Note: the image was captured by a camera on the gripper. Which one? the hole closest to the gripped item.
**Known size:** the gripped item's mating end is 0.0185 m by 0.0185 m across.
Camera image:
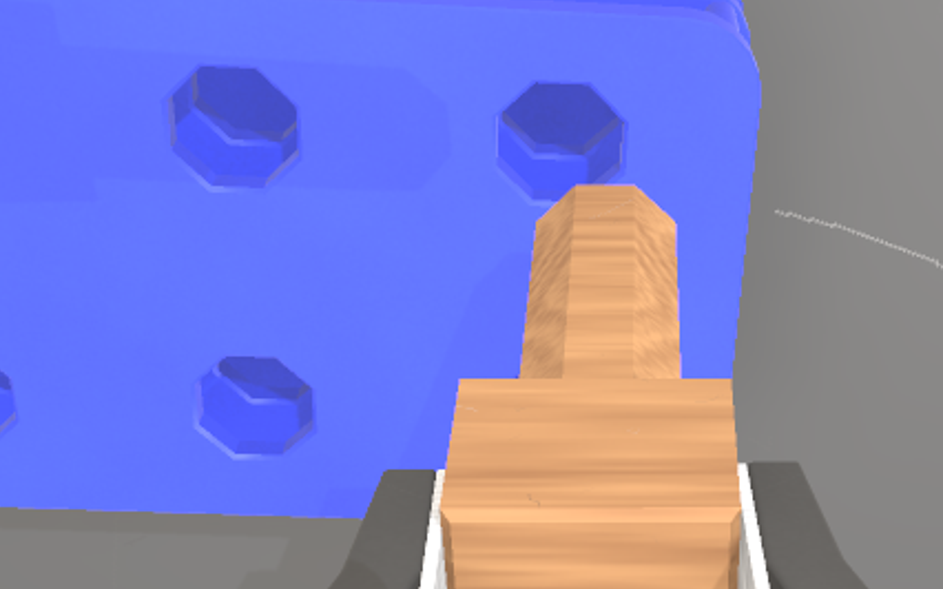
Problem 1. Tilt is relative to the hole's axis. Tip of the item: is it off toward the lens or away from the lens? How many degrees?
Toward the lens, 1.9°
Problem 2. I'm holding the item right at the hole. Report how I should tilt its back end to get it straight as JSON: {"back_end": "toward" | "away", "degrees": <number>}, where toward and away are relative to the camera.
{"back_end": "toward", "degrees": 1.9}
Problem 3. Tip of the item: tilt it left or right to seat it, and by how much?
Left by 1.7°
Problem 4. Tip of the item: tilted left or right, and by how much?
Right by 1.7°
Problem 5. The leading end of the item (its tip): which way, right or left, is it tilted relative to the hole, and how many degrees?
Right, 1.7°
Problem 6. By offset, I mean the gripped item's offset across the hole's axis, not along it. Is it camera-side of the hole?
No.
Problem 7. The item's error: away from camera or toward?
Away from the camera.
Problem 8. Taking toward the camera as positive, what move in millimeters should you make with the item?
0.8 mm
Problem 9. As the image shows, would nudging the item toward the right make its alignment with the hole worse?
Yes
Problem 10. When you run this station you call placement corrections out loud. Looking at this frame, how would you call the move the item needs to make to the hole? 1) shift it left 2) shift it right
1
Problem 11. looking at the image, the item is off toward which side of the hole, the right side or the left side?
the right side
